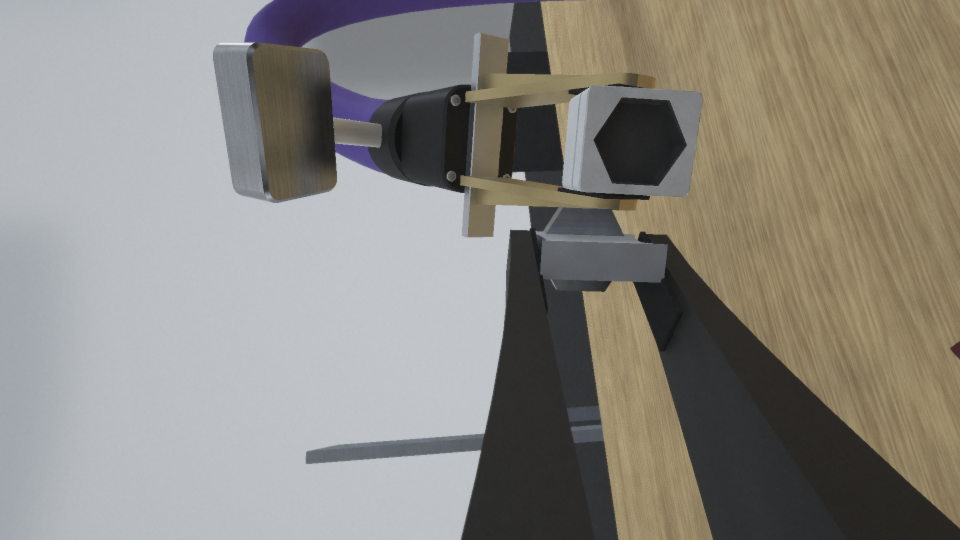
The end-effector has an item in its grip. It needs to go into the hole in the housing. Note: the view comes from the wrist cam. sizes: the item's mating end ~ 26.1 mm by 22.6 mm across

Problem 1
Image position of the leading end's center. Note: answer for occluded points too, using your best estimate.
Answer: [576, 245]
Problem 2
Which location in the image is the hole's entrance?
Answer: [640, 142]
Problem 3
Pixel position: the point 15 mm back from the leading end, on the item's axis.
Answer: [589, 253]
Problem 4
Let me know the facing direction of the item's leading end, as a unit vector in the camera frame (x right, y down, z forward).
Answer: [-0.02, -0.18, 0.98]
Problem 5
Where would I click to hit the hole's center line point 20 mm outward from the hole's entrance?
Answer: [672, 137]
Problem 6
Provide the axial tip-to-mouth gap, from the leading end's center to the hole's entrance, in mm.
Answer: 4
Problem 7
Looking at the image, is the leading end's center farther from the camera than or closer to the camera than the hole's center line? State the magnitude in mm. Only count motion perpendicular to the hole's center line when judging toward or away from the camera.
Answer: 13 mm closer
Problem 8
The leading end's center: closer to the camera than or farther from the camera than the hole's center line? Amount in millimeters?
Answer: 13 mm closer
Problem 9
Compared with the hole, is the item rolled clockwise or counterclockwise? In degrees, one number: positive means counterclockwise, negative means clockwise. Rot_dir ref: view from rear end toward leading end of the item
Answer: 1
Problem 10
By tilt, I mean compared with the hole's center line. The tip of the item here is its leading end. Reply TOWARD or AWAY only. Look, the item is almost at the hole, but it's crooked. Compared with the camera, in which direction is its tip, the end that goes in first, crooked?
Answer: AWAY
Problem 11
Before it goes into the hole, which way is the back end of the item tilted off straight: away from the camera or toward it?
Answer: The back end is tilted 2° toward the camera.
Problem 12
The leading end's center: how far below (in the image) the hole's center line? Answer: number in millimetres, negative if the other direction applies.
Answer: 32
